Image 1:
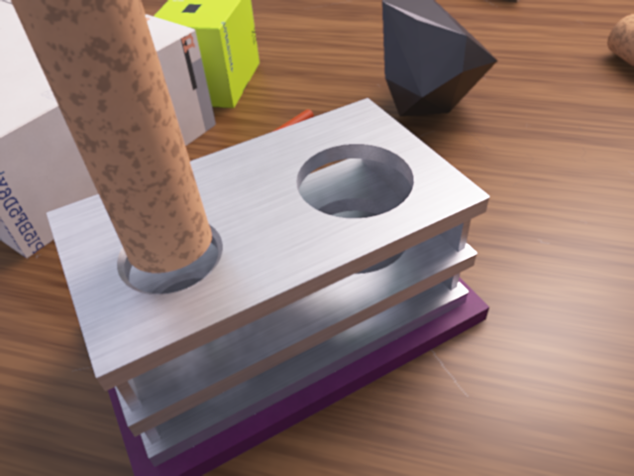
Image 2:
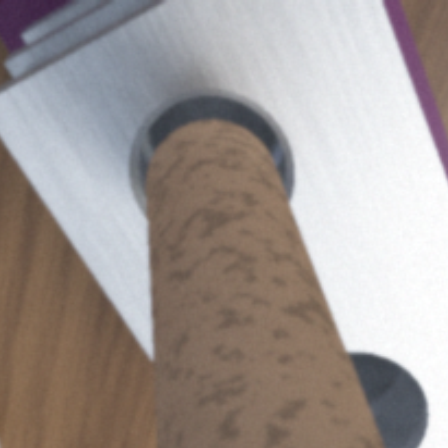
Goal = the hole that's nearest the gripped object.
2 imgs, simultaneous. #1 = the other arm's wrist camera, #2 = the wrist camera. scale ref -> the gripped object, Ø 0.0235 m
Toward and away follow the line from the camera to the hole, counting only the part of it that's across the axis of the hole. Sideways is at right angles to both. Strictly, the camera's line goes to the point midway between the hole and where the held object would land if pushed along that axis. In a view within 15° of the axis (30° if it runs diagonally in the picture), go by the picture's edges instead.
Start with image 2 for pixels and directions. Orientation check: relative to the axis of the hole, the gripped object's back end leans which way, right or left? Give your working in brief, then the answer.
Tip at [213, 189]
50 mm back along its center line: [239, 315]
If it were straight, that would be at [212, 332]
The difference has a component of 27.1 px right
At about 7.43 px/mm, that's 27.1 / 7.43 = 3.6 mm
Its back end leans asin(3.6 / 50) = 4° that way, so its tip points left
Final answer: Right
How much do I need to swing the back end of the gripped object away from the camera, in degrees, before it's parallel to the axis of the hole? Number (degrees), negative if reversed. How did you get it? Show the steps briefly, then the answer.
Tip at [213, 189]
50 mm back along its center line: [239, 315]
If it were straight, that would be at [212, 332]
The difference has a component of 16.4 px toward the camera
At about 6.59 px/mm, that's 16.4 / 6.59 = 2.5 mm
Its back end leans asin(2.5 / 50) = 3° that way, so its tip points away from the camera
Final answer: +3
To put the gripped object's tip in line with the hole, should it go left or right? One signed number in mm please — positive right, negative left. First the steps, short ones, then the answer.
Tip at [213, 189], hole at [212, 176]
Gap along the axis ≈ 4.1 mm
Pushed straight in, it lands at [213, 180]
Its miss has a component of 0.2 px right
Scale that way ≈ 5.61 px/mm
Offset = 0.2 / 5.61 = 0.0 mm
Final answer: 0.0
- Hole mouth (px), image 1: [170, 253]
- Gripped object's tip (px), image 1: [169, 243]
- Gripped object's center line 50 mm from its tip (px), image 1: [105, 71]
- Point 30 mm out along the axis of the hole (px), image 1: [140, 169]
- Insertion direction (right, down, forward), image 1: [0.05, 0.70, 0.71]
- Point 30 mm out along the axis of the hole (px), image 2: [212, 249]
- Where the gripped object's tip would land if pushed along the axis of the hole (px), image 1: [173, 253]
